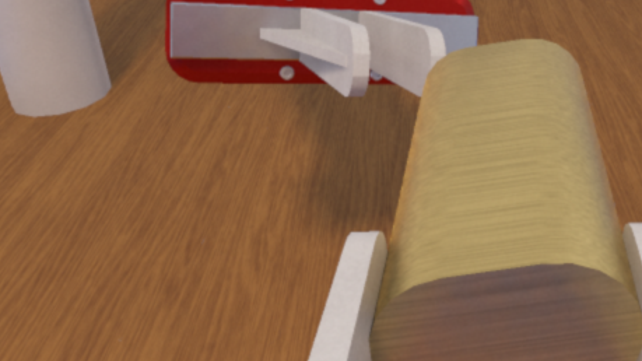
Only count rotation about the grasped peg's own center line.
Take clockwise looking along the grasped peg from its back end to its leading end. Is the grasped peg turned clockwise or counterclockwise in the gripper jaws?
counterclockwise

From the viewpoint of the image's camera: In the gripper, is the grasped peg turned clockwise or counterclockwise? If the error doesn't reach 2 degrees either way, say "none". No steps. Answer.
counterclockwise

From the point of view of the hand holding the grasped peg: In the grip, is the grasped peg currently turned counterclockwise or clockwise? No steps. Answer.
counterclockwise
